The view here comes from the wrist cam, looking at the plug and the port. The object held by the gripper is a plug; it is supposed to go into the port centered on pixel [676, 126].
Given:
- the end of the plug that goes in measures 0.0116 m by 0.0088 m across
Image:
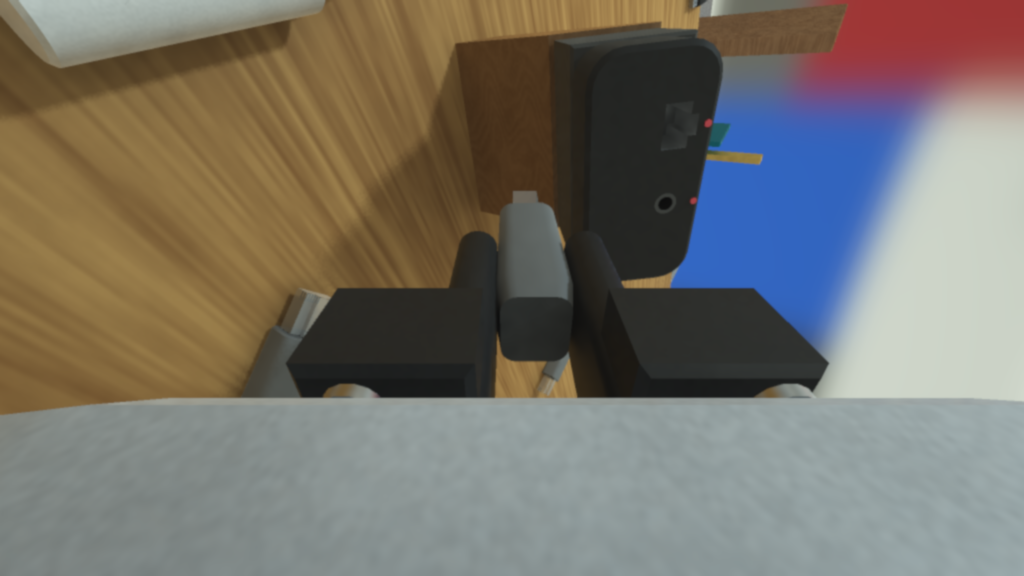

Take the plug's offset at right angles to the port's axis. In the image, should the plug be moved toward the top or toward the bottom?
Top

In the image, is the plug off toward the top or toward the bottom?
Bottom

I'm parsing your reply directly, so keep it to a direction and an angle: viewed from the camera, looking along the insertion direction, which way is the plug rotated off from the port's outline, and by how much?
clockwise 5.8°

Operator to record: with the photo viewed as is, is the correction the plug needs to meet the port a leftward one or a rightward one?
Rightward

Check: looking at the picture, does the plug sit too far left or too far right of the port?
Too far left

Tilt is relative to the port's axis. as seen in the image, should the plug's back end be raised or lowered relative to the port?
it should be lowered.

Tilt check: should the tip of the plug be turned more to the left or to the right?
left
